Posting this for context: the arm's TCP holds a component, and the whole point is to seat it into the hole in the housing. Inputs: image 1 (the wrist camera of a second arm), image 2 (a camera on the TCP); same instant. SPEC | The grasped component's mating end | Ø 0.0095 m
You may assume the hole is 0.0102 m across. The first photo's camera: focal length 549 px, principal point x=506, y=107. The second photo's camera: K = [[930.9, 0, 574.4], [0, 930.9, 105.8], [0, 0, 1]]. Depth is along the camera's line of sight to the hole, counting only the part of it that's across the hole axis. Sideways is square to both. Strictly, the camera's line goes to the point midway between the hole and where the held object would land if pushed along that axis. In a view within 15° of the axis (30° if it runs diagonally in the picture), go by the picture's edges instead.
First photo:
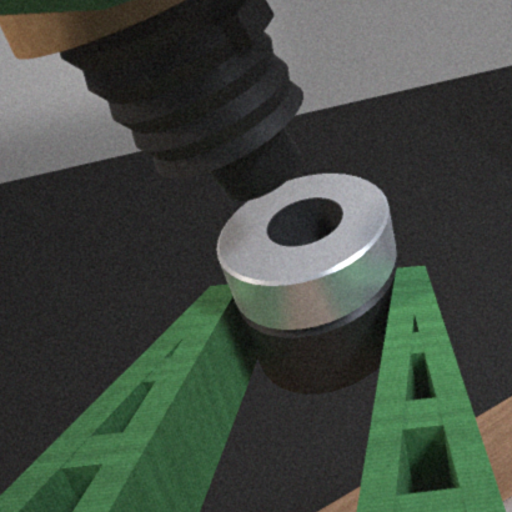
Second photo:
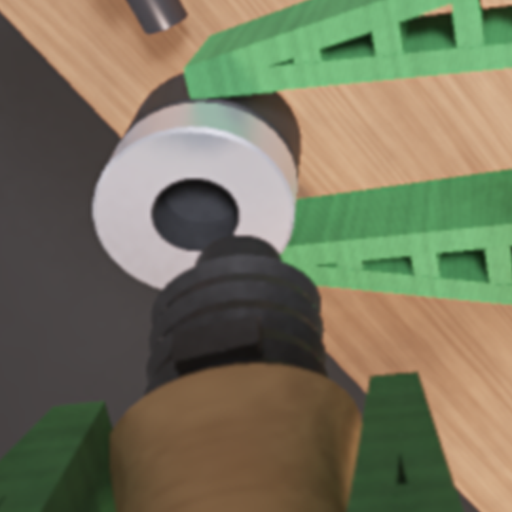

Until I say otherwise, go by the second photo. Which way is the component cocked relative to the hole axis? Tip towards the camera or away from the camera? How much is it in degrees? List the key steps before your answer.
Tip at x=238, y=263
20 mm back along its center line: x=239, y=409
If it were straight, that would be at x=216, y=373
The difference has a component of 38.3 px away from the camera
At about 8.78 px/mm, that's 38.3 / 8.78 = 4.4 mm
Its back end leans asin(4.4 / 20) = 13° that way, so its tip points towards the camera
Final answer: 13 deg towards

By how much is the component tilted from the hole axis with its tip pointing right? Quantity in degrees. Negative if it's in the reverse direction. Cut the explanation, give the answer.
-9

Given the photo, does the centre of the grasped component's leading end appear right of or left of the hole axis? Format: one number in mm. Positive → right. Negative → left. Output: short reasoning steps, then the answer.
Tip at x=238, y=263, hole at x=195, y=215
Gap along the axis ≈ 12.8 mm
Pushed straight in, it lands at x=249, y=210
Its miss has a component of 50.9 px right
Scale that way ≈ 8.42 px/mm
Offset = 50.9 / 8.42 = 6.0 mm
Final answer: 6.0

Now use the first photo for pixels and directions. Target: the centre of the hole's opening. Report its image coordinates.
x=305, y=220

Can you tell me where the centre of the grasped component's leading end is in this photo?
x=266, y=174

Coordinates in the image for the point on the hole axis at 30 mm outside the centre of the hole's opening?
x=250, y=22

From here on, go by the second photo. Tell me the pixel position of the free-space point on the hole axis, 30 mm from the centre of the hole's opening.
x=149, y=363

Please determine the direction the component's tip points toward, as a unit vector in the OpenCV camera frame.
[-0.28, -0.59, 0.76]

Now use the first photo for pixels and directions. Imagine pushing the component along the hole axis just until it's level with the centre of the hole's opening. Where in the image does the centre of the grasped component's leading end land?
x=290, y=252
